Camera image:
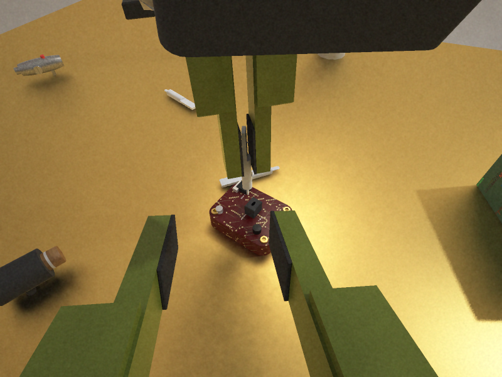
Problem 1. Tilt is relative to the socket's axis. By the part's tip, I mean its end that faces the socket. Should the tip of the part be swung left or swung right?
It should be swung left.

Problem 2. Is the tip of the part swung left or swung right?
It's swung right.

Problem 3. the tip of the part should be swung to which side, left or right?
left

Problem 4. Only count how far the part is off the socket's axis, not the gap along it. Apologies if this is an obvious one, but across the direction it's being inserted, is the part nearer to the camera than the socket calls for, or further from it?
further

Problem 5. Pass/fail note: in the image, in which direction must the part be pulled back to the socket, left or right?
Right

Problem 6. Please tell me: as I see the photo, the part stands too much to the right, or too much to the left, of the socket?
Too much to the left

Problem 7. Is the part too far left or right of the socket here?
left

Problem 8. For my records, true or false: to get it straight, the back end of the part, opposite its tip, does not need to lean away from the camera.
True

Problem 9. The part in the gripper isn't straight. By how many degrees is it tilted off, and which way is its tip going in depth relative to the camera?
2°, tip toward the camera
